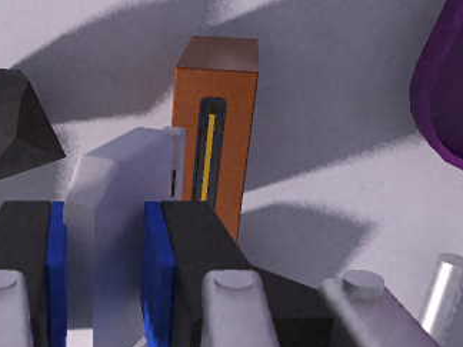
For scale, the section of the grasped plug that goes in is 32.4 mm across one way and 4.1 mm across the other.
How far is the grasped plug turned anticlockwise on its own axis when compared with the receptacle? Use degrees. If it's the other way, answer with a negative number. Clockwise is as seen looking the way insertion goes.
+1.2
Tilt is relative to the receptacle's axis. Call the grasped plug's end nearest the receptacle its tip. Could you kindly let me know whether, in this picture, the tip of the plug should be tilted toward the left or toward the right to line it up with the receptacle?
The tip should be tilted toward the left.
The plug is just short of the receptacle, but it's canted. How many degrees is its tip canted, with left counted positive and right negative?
-17.3°
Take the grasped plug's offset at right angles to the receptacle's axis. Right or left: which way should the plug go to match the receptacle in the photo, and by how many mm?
Right, 5.2 mm
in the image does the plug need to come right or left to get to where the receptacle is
right
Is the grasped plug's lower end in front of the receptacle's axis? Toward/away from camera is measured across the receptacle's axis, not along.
yes
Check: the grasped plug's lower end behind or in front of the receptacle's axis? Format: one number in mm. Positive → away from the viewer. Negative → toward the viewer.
-2.7
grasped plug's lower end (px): (171,209)
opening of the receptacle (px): (206,169)
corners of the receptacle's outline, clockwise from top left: (203,99), (224,100), (209,233), (190,231)
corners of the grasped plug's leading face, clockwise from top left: (166,125), (186,128), (176,287), (157,282)
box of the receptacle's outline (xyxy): [190, 99, 224, 233]
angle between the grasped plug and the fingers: 30.0°
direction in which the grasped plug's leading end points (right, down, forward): [0.50, -0.37, 0.78]
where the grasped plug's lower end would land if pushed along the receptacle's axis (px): (187,153)
